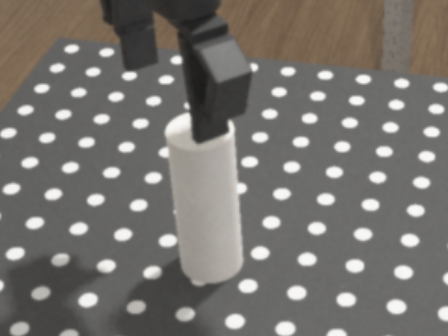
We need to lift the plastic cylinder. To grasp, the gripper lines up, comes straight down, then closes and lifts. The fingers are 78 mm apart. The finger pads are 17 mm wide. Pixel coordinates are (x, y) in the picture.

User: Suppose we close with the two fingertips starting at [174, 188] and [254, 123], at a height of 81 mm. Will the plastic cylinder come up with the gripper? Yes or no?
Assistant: Yes
